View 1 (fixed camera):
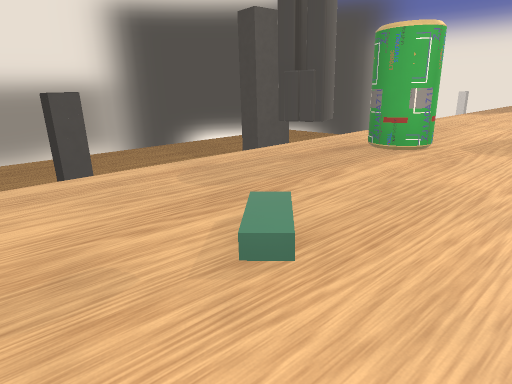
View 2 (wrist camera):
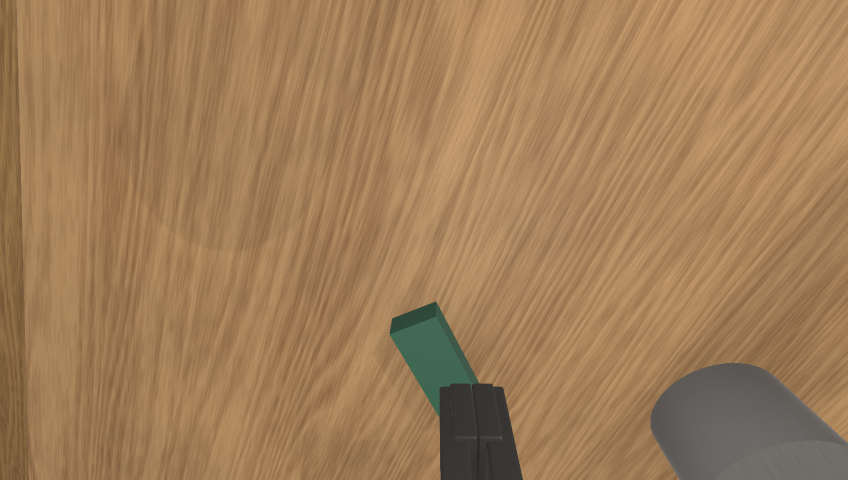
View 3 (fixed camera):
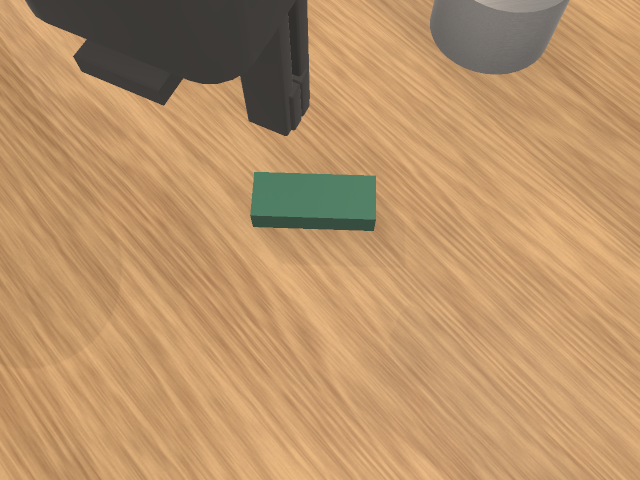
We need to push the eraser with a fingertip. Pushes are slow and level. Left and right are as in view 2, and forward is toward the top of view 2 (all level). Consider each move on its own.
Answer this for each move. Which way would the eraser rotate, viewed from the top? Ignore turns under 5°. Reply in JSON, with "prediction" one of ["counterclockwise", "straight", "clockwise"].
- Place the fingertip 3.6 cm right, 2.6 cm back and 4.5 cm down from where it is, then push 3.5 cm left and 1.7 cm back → {"prediction": "clockwise"}
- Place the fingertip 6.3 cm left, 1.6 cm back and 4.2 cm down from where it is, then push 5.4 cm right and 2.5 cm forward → {"prediction": "clockwise"}
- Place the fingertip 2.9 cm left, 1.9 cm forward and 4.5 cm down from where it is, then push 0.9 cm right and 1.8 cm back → {"prediction": "straight"}
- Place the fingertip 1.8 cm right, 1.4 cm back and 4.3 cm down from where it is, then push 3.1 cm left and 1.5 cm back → {"prediction": "clockwise"}
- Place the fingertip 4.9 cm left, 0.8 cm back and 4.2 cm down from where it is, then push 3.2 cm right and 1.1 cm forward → {"prediction": "clockwise"}
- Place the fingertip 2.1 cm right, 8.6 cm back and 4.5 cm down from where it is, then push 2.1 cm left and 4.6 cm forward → {"prediction": "straight"}
